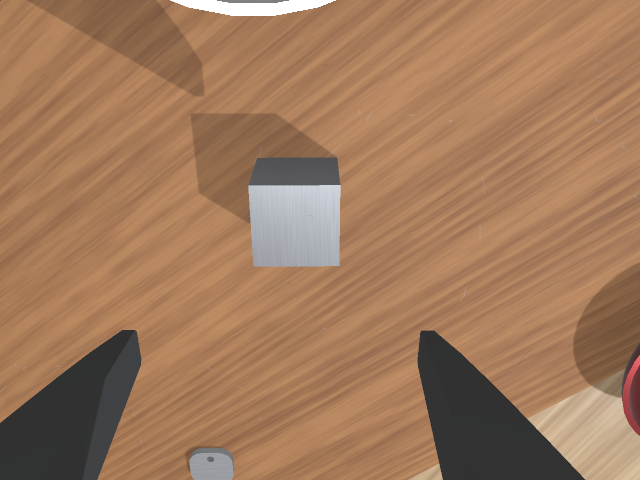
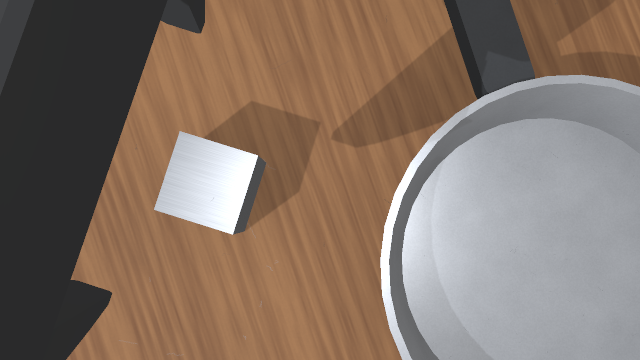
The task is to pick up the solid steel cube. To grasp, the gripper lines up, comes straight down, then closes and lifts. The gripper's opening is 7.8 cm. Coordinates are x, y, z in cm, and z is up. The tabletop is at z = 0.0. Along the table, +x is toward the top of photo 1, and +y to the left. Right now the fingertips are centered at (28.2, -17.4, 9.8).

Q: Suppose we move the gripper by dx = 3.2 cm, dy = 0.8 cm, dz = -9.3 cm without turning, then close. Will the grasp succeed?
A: No
